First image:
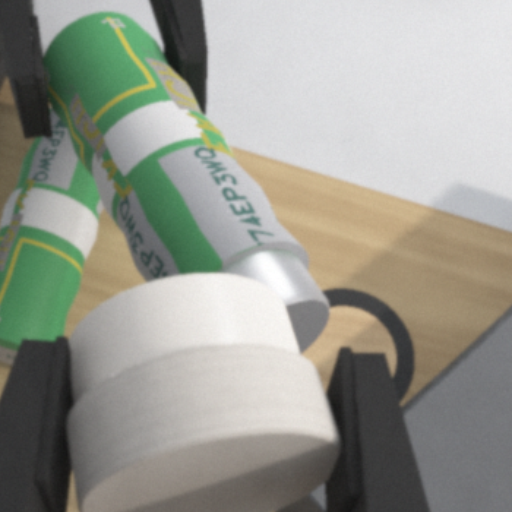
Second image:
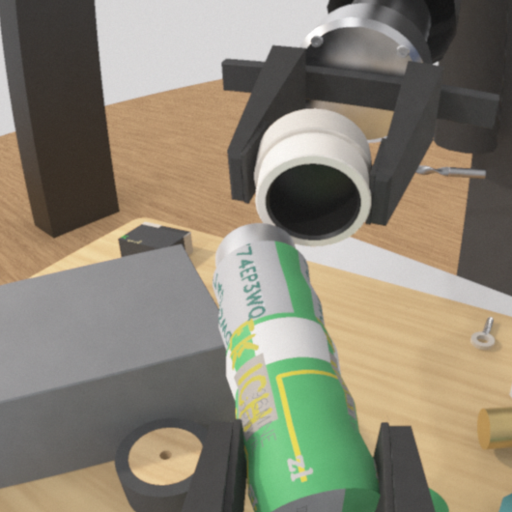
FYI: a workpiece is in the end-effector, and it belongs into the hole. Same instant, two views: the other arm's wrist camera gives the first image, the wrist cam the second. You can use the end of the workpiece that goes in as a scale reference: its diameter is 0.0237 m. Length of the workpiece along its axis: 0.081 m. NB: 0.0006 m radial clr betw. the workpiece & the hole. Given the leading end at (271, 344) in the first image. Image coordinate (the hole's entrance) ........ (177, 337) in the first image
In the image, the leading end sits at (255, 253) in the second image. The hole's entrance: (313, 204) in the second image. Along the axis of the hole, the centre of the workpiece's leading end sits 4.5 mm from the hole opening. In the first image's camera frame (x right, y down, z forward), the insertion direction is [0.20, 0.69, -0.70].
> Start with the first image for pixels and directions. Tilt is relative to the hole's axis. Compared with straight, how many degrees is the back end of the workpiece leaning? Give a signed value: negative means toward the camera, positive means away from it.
-3°

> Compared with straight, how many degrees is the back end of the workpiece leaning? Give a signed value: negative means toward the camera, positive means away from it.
-3°
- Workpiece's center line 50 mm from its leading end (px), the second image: (289, 394)
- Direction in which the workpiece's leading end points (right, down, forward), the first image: [0.44, 0.64, -0.63]

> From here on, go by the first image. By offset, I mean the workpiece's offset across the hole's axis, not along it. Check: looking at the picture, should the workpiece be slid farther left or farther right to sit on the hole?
Farther left

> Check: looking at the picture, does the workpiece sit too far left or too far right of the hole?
Too far right
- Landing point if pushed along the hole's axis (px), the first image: (278, 367)
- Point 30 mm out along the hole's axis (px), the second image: (310, 279)
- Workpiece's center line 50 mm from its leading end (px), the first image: (149, 147)

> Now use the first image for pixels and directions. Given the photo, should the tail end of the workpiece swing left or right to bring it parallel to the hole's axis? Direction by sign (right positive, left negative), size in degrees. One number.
14
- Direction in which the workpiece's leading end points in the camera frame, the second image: [-0.23, -0.68, 0.70]
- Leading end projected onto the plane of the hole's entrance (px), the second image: (256, 243)
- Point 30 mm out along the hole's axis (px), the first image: (143, 186)

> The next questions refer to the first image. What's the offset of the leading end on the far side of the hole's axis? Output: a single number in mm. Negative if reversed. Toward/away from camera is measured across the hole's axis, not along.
17.8

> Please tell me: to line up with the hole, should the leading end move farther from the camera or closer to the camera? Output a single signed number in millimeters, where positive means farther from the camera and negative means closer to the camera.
-17.8

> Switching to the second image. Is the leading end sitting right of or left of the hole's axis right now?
Left

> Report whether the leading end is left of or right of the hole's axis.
Left
